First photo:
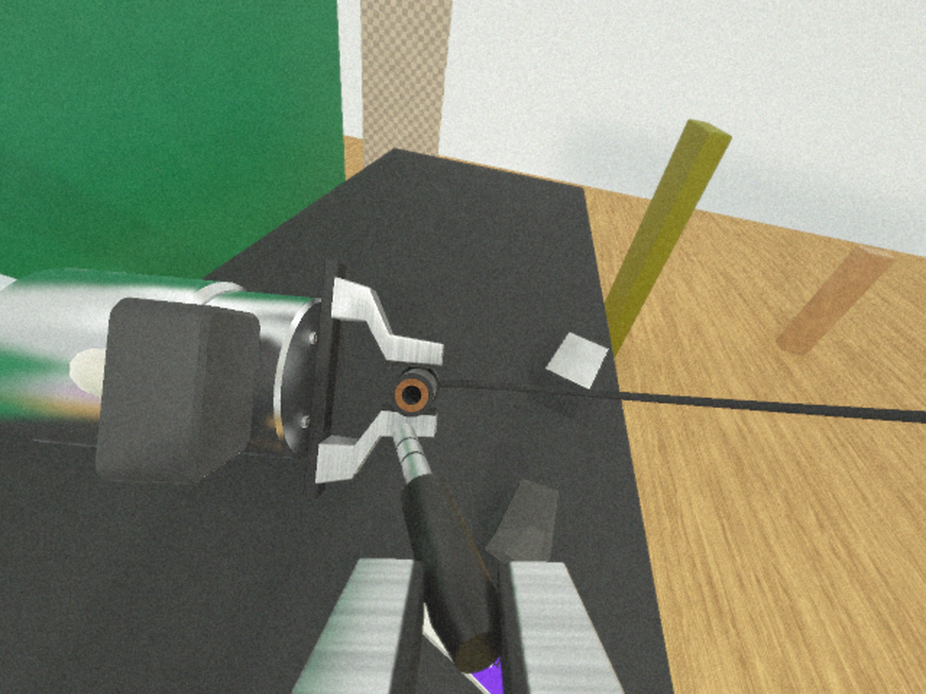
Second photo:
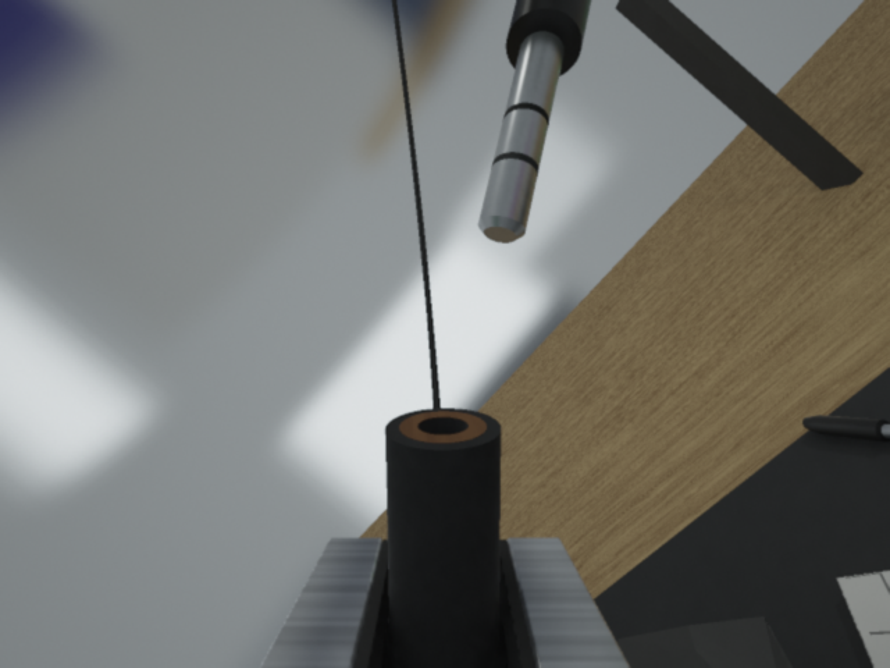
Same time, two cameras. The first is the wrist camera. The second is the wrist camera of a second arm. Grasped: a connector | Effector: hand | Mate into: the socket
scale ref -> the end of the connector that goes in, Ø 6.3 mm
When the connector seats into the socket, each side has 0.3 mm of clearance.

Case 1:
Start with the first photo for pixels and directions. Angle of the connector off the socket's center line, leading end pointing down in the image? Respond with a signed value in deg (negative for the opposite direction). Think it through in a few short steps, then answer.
Leading end at (403, 432)
50 mm back along its center line: (450, 567)
If it were straight, that would be at (367, 499)
The difference has a component of 80.0 px down in the image
At about 6.01 px/mm, that's 80.0 / 6.01 = 13.3 mm
Its back end leans asin(13.3 / 50) = 15° that way, so its leading end points up in the image
Answer: -15

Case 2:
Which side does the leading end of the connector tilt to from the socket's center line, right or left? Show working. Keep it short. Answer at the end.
Leading end at (403, 432)
50 mm back along its center line: (450, 567)
If it were straight, that would be at (367, 499)
The difference has a component of 80.2 px right
At about 6.03 px/mm, that's 80.2 / 6.03 = 13.3 mm
Its back end leans asin(13.3 / 50) = 15° that way, so its leading end points left
Answer: Left

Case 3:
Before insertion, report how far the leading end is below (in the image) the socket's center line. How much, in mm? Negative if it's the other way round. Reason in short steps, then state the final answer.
Leading end at (403, 432), socket at (411, 395)
Gap along the axis ≈ 25.5 mm
Pushed straight in, it lands at (411, 416)
Its miss has a component of 21.5 px down in the image
Scale that way ≈ 2.81 px/mm
Offset = 21.5 / 2.81 = 7.7 mm
Answer: 7.7

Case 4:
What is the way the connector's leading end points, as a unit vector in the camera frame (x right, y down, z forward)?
[-0.30, -0.26, 0.92]

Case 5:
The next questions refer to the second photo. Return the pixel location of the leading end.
(500, 235)

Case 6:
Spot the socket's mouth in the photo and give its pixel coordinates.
(443, 425)

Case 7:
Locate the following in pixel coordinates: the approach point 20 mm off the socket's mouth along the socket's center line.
(441, 277)

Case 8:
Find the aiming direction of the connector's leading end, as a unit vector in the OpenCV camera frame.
[-0.23, 0.96, -0.18]

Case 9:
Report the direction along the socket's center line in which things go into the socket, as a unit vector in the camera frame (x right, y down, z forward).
[0.01, 0.99, 0.11]

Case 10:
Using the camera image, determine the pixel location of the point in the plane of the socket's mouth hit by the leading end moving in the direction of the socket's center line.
(498, 423)
